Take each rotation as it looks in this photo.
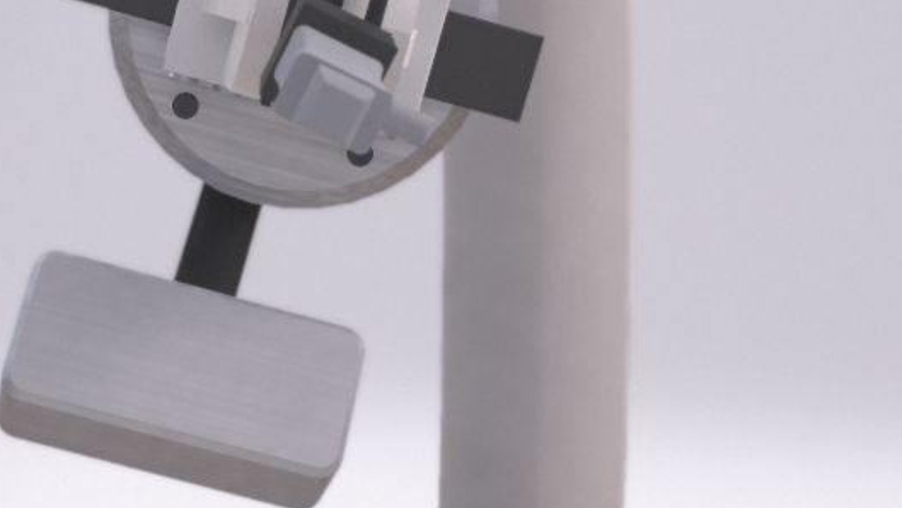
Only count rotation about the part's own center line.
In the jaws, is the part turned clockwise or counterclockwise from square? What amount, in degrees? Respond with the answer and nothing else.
Clockwise, 11°
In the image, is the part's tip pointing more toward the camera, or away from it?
Toward
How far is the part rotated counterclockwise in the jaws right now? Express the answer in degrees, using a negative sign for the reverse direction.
-11
